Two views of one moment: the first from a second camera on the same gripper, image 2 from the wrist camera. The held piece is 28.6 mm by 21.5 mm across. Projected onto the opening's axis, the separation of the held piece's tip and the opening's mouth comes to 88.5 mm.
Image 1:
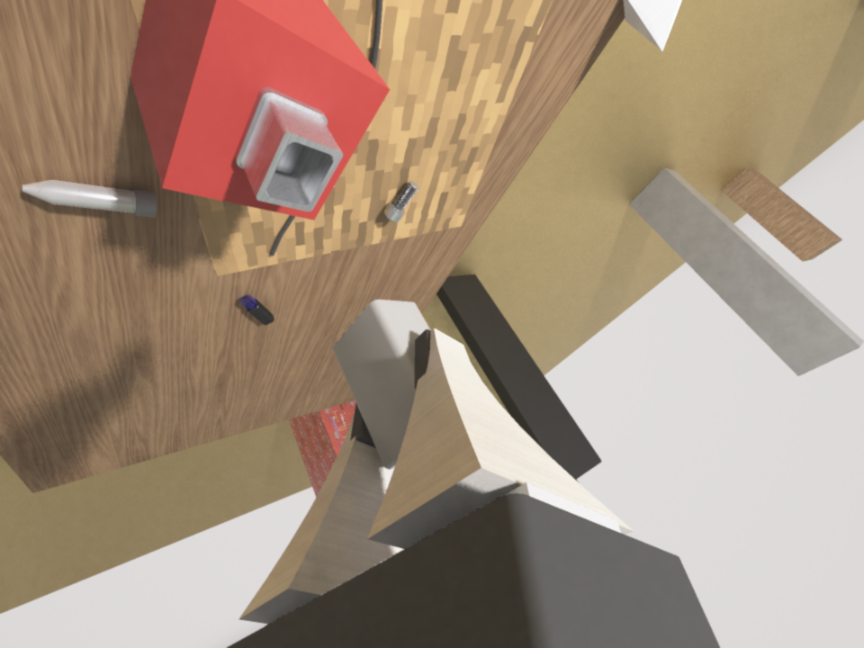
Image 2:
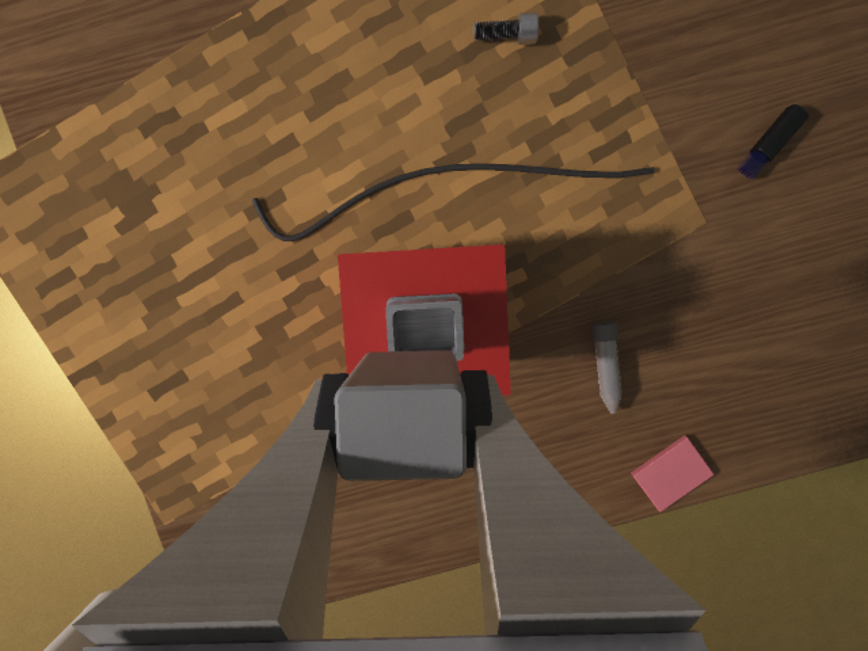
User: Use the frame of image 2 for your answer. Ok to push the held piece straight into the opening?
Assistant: Not yet. Move the held piece 3.1 mm right and 4.7 mm up in the image. Then push it straight in.
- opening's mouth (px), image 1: (300, 176)
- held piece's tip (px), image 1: (373, 324)
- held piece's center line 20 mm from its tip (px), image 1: (397, 371)
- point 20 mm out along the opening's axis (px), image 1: (314, 205)
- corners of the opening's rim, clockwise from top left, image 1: (289, 139), (336, 156), (308, 206), (263, 196)
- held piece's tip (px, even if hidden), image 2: (410, 384)
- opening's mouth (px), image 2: (424, 332)
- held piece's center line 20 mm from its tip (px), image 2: (406, 402)
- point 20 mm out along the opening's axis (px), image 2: (424, 338)
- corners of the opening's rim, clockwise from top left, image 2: (391, 310), (454, 307), (457, 354), (395, 358)
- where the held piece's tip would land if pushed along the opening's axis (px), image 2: (418, 342)
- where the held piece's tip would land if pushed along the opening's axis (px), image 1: (293, 167)
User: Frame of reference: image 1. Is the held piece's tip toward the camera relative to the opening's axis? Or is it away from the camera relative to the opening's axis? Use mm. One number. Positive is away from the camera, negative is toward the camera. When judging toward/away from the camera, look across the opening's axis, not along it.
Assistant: -5.7
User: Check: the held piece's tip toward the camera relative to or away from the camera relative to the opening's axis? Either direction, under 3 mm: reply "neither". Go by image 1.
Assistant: toward
